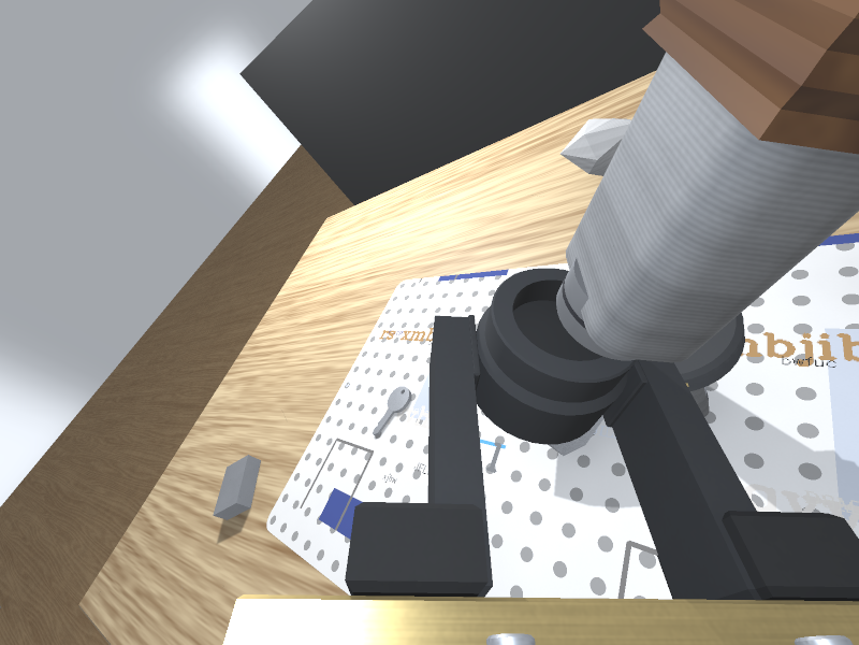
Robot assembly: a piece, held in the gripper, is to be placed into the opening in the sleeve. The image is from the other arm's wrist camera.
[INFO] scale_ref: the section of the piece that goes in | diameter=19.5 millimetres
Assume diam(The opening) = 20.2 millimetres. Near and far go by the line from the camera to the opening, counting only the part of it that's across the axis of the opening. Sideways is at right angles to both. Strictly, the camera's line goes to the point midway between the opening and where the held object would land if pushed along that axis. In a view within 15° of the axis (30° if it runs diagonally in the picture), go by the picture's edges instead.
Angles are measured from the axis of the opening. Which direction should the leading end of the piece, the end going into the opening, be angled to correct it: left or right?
right
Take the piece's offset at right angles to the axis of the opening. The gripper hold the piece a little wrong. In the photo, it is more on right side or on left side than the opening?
Right side
